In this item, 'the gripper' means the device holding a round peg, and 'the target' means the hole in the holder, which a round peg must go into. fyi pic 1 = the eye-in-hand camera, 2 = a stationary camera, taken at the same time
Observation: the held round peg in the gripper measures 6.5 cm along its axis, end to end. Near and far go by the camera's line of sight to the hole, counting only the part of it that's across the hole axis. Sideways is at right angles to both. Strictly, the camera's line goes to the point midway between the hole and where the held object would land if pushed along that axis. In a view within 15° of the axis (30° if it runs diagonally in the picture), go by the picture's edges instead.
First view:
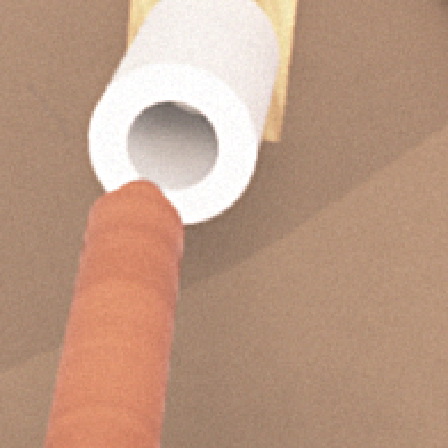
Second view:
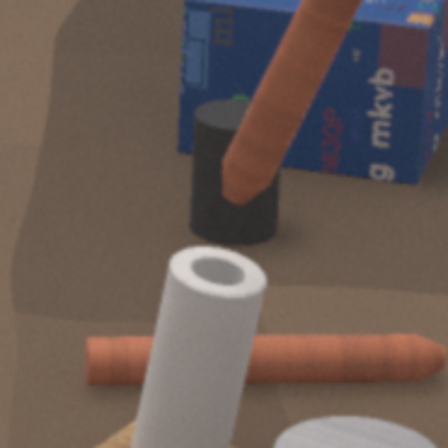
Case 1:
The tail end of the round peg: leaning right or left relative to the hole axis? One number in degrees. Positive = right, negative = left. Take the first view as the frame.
7
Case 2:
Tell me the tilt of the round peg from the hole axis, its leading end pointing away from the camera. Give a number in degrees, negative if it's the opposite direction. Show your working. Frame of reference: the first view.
Leading end at (140, 197)
30 mm back along its center line: (109, 401)
If it were straight, that would be at (87, 326)
The difference has a component of 65.9 px farther from the camera
At about 11.9 px/mm, that's 65.9 / 11.9 = 5.5 mm
Its tail end leans asin(5.5 / 30) = 11° that way, so its leading end points closer to the camera
Answer: -11
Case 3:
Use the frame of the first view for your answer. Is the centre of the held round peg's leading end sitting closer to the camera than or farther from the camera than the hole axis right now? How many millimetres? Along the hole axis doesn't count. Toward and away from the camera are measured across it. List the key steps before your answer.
The first view: leading end at (140, 197), hole at (172, 146)
The second view: leading end at (234, 196), hole at (218, 270)
Let g be the gap along the axis, d the offset away from the first view's camera, and s the offset to the right in the first view
s ≈ -1.0 mm
In the first view it looks 5.3 mm out along the axis: 0.32 g + 0.95 d + 0.01 s = 5.3
In the second view it looks 12.2 mm out along the axis: 0.89 g - 0.3 d + 0.35 s = 12.2
Solving: g = 14.4 mm, d = 0.8 mm
Answer: 0.8 mm farther
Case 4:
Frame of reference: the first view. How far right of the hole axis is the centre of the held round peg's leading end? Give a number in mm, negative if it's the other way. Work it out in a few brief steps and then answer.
Leading end at (140, 197), hole at (172, 146)
Gap along the axis ≈ 14.4 mm
Pushed straight in, it lands at (160, 149)
Its miss has a component of 10.1 px left
Scale that way ≈ 10.44 px/mm
Offset = 10.1 / 10.44 = 1.0 mm
Answer: -1.0
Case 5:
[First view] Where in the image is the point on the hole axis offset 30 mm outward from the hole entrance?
(129, 255)
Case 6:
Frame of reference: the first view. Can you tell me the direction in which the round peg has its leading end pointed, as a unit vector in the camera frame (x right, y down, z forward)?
[0.00, -0.59, 0.80]
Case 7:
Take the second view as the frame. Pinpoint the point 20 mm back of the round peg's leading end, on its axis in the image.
(284, 96)
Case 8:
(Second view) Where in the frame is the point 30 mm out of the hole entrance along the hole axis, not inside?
(254, 107)
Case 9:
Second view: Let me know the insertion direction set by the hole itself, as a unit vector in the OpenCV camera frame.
[-0.17, 0.92, 0.36]
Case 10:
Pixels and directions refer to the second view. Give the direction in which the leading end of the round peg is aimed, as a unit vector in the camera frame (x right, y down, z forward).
[-0.38, 0.84, 0.40]
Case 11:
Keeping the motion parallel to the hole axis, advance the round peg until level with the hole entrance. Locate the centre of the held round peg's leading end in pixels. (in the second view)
(217, 273)
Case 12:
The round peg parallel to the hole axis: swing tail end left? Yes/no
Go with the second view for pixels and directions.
yes
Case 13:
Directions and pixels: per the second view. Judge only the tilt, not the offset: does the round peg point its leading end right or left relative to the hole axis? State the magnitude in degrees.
13° left
